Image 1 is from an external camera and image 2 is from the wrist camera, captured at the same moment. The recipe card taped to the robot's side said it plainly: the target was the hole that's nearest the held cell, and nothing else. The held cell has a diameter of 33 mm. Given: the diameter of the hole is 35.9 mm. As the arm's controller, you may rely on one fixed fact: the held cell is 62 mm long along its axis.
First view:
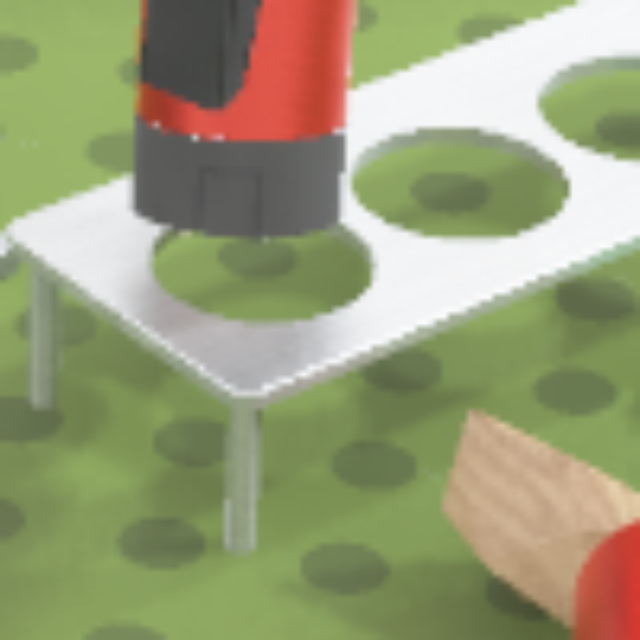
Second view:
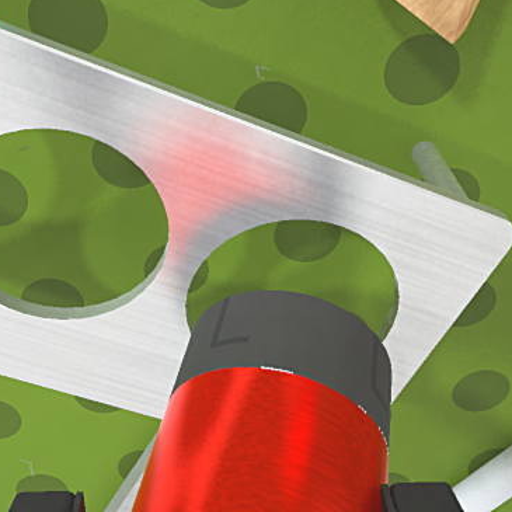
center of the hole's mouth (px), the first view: [262, 261]
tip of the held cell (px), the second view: [288, 361]
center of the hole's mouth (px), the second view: [292, 308]
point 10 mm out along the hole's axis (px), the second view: [299, 351]
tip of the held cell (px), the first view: [236, 212]
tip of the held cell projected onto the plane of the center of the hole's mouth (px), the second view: [284, 333]
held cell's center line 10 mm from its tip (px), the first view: [239, 148]
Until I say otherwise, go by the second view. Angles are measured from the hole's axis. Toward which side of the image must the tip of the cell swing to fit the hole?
Left
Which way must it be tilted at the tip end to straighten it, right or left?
left
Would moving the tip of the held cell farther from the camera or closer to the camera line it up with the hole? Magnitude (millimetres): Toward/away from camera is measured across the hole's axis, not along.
5.3 mm closer
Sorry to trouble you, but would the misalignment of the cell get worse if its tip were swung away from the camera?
No
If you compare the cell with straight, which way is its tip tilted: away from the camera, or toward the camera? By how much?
Toward the camera, 4 degrees
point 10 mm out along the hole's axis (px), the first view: [265, 205]
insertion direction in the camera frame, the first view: [-0.02, 0.70, 0.71]
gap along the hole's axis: 6.5 mm
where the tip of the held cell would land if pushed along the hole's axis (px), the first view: [234, 249]
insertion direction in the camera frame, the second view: [-0.01, -0.50, 0.87]
